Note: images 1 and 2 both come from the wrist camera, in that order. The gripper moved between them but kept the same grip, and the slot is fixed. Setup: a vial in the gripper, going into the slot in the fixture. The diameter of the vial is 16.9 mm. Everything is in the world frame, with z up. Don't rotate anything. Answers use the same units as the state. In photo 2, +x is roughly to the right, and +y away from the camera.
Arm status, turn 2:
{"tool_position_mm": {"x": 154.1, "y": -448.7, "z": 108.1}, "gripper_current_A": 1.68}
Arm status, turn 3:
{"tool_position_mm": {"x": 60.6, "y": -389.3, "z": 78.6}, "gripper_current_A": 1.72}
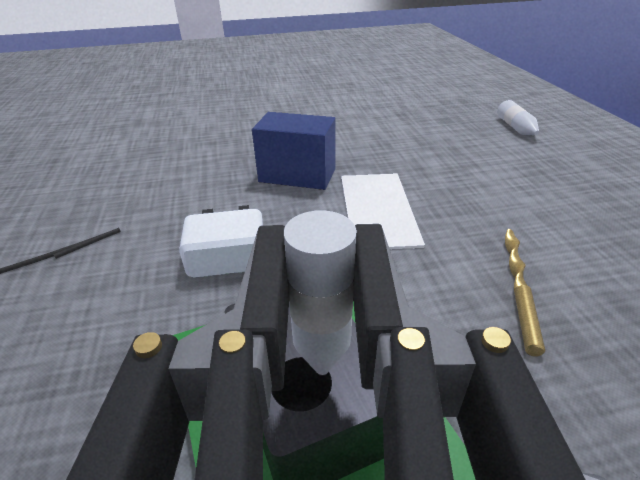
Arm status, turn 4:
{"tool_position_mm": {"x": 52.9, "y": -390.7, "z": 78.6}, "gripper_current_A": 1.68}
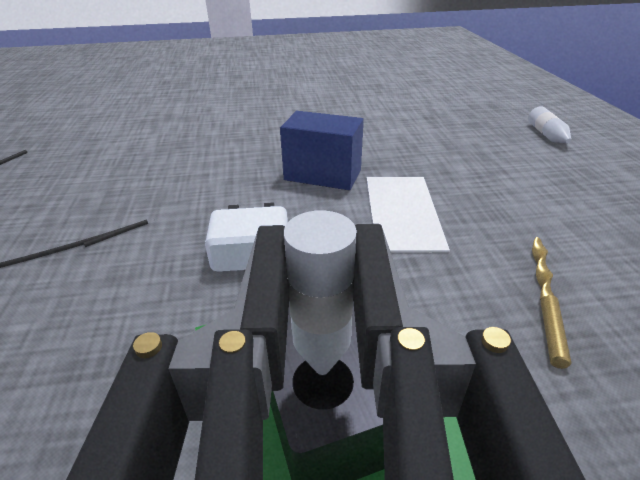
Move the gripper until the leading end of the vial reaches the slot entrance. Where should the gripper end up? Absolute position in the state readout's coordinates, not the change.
{"x": 53.0, "y": -390.2, "z": 71.5}

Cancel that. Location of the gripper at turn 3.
{"x": 60.6, "y": -389.3, "z": 78.6}
